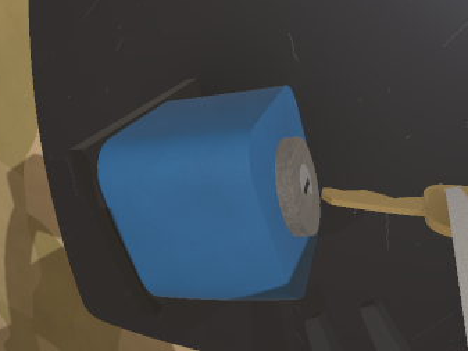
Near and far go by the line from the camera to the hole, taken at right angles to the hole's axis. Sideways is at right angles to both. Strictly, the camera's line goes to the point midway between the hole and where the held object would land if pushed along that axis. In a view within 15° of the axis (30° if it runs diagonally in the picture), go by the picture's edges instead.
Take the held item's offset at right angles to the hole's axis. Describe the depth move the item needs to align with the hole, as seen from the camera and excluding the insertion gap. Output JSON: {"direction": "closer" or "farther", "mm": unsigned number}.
{"direction": "farther", "mm": 14.4}
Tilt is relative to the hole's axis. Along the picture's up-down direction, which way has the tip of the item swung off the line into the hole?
Upward
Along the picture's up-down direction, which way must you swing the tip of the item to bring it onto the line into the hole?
Downward
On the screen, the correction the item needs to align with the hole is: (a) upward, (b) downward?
(a) upward
